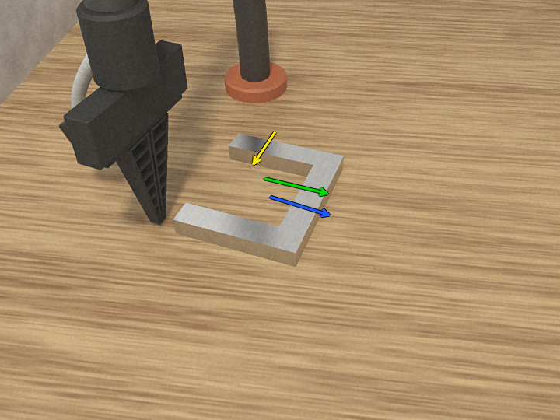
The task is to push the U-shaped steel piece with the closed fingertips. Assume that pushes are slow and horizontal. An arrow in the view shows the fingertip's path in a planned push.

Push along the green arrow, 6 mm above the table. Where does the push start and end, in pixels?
From (265, 178) to (326, 193)

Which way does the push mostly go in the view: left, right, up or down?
right

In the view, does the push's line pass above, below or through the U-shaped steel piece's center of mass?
Above it

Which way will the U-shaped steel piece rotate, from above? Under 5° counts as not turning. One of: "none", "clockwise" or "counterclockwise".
clockwise
